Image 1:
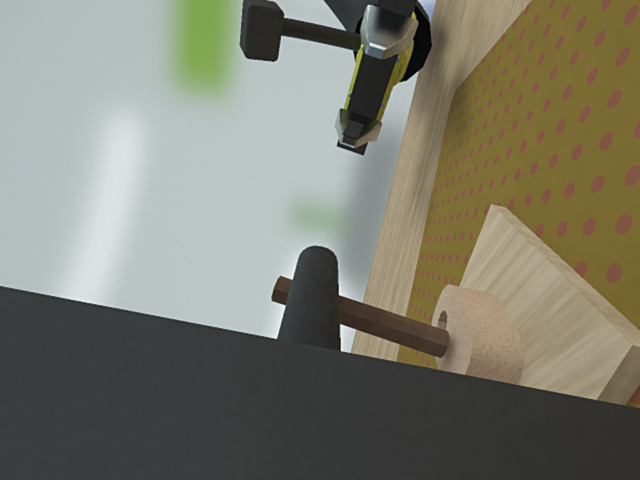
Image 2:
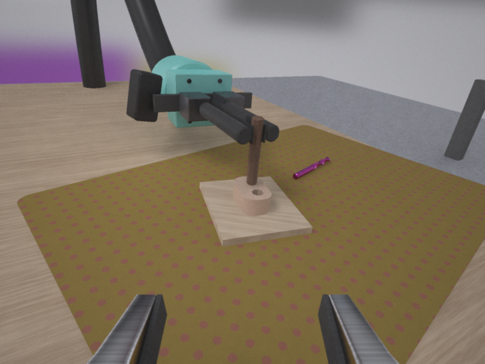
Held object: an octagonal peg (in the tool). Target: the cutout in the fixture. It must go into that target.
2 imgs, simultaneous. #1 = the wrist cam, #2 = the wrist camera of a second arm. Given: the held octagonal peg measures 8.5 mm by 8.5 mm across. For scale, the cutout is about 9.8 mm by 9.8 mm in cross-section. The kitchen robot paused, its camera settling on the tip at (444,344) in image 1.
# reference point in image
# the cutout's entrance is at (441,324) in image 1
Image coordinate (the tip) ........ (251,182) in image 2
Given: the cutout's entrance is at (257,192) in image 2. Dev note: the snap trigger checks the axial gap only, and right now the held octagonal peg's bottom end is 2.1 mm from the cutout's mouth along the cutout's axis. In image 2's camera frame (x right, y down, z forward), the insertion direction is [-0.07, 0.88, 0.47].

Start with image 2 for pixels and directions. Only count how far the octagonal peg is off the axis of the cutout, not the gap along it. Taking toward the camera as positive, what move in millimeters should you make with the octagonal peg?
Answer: 12.0 mm
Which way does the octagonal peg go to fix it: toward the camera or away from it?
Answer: Toward the camera, 12.0 mm.
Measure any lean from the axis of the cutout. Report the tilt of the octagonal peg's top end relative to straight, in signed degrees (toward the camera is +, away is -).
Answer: +7°
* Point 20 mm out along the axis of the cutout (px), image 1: (387,312)
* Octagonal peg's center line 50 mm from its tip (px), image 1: (300,296)
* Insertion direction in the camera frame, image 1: [0.98, 0.21, -0.01]
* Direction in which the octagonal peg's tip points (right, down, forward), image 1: [0.95, 0.30, -0.10]
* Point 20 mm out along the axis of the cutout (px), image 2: (260,170)
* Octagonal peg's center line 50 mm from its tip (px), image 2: (256,129)
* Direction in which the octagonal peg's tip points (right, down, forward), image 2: [-0.06, 0.81, 0.58]
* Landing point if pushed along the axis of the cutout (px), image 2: (251,184)
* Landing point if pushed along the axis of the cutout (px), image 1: (450,345)
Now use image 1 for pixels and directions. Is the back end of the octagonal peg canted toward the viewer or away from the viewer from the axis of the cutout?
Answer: Away
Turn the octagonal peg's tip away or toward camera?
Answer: away
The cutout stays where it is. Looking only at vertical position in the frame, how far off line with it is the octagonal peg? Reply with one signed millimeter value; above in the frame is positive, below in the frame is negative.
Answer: -6.5 mm
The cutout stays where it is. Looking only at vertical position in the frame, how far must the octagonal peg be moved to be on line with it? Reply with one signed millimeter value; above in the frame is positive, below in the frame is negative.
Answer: +6.5 mm
